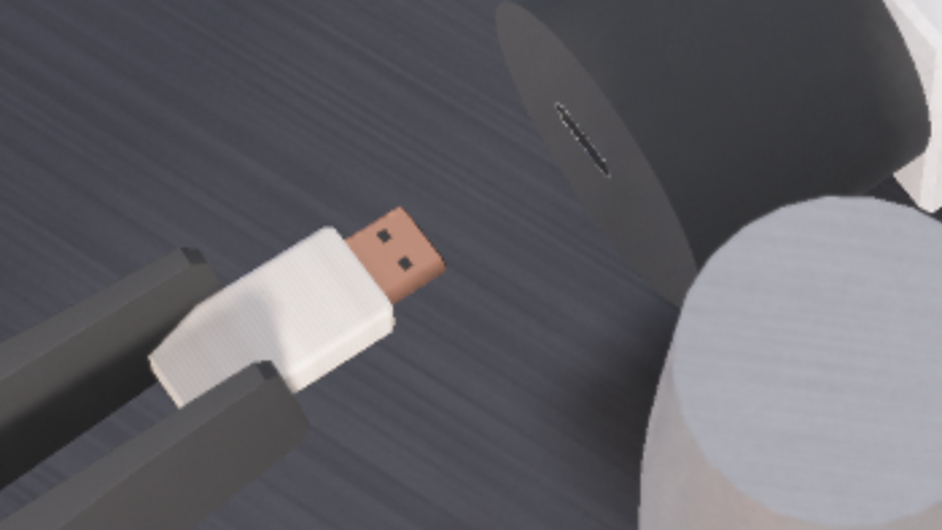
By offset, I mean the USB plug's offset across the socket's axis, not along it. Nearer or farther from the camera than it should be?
farther
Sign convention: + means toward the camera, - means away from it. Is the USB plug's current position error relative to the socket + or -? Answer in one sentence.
The error is -.
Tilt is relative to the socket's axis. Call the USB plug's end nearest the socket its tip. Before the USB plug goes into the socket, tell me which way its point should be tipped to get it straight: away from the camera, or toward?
Toward
